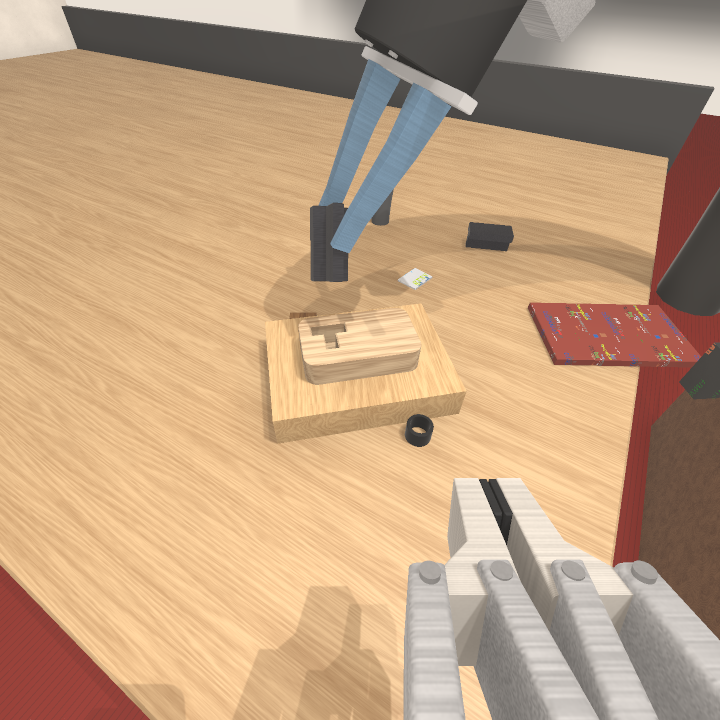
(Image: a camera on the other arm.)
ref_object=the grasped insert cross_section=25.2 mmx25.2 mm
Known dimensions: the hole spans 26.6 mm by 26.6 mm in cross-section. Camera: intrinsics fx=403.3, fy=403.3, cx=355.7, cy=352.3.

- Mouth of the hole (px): (330, 335)
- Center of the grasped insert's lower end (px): (332, 281)
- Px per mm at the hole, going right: 1.3
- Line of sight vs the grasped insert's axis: 89°
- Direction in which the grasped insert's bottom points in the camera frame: [-0.01, 0.98, 0.20]
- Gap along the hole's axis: 44.1 mm
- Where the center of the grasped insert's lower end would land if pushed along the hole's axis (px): (333, 328)

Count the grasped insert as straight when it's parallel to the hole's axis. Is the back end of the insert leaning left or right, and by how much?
Right, 2°

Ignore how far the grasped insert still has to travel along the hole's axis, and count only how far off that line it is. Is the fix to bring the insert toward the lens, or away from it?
Toward the lens, 7.6 mm.

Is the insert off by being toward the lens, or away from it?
Away from the lens, 7.6 mm.

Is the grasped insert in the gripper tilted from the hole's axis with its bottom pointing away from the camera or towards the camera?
Towards

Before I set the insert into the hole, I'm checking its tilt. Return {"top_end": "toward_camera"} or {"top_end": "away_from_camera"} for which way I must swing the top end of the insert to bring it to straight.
{"top_end": "toward_camera"}

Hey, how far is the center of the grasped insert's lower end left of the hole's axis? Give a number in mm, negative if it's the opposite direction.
-3.0

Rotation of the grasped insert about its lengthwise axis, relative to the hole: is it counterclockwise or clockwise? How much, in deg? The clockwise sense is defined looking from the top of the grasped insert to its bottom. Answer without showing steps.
Counterclockwise, 8°
